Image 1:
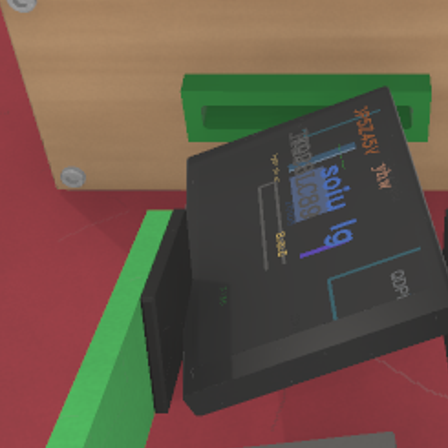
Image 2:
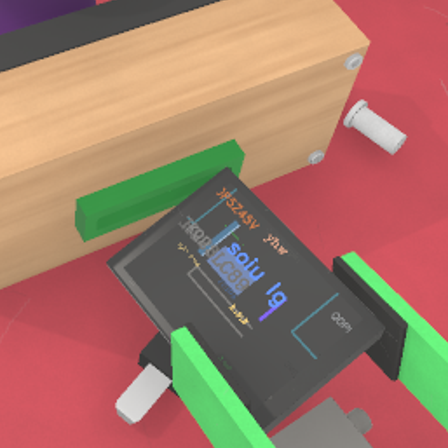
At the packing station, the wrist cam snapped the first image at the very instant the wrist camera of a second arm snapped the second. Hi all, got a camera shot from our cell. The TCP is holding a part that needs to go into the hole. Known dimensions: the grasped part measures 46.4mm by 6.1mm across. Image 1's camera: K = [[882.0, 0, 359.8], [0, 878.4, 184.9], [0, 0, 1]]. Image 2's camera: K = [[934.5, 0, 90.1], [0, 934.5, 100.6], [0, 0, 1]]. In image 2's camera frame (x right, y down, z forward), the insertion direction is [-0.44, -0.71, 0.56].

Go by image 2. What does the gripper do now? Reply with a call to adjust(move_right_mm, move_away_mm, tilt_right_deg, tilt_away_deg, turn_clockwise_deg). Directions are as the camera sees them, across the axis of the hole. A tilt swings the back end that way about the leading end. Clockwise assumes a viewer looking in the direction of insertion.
adjust(2.3, 3.0, -9, 1, 19)

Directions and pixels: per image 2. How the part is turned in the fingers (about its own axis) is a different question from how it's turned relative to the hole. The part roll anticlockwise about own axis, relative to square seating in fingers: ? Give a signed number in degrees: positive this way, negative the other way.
19
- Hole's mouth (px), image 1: (307, 117)
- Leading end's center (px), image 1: (290, 132)
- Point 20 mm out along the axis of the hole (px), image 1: (303, 177)
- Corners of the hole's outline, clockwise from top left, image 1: (200, 105), (413, 106), (411, 129), (203, 128)
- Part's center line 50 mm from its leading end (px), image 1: (314, 297)
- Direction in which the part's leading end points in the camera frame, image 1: [-0.14, -0.61, 0.78]
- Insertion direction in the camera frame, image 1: [-0.01, -0.68, 0.73]
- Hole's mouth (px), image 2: (165, 197)
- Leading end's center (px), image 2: (168, 217)
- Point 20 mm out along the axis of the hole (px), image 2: (198, 249)
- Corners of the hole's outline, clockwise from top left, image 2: (97, 219), (232, 166), (229, 178), (96, 231)
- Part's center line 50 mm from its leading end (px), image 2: (281, 343)
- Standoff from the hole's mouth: 7.6 mm
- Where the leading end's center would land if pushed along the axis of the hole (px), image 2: (156, 198)
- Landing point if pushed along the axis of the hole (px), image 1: (292, 110)

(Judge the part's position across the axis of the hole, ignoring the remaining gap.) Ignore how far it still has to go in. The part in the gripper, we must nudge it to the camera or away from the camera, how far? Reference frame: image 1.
Away from the camera, 1.6 mm.

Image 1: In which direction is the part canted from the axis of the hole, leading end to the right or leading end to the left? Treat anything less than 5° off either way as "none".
Left

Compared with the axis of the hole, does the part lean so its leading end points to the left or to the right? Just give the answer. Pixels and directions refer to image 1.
Left
